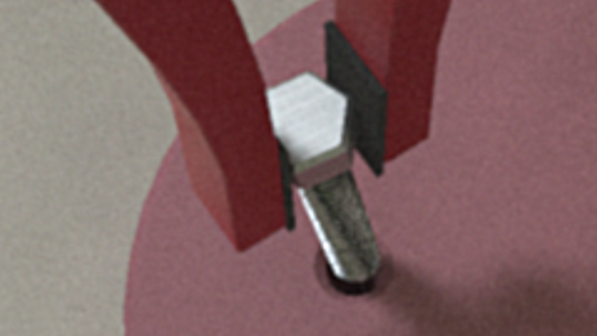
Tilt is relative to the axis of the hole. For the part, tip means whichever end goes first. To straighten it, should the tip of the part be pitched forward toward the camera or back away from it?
The tip should be pitched forward toward the camera.

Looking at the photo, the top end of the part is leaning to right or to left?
left
